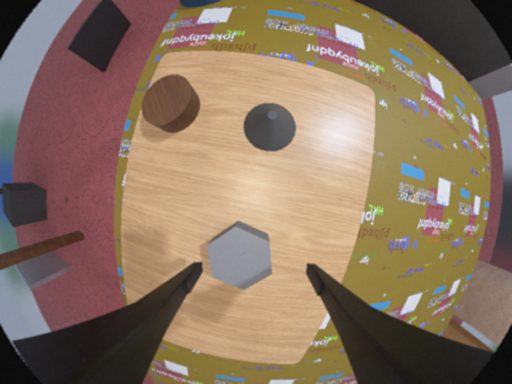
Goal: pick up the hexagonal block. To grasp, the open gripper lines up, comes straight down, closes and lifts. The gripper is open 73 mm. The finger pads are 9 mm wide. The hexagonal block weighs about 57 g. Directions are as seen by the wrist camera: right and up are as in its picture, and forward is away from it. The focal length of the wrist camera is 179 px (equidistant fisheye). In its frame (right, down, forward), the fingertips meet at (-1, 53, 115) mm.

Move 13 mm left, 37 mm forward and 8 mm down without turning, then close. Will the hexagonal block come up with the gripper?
Yes.

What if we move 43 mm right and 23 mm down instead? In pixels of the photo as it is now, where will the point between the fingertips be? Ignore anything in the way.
(312, 293)

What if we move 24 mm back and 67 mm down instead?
(254, 357)

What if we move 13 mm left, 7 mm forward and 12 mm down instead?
(236, 279)
